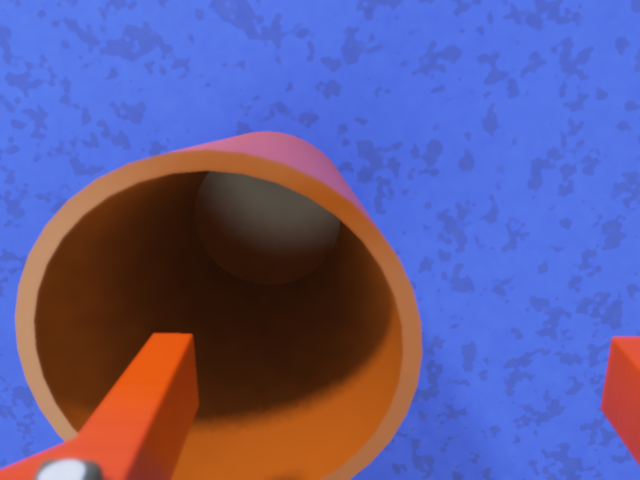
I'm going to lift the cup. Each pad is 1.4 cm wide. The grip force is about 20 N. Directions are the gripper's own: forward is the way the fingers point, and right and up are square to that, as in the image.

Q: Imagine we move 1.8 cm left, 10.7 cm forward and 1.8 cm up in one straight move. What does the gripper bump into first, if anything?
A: The cup
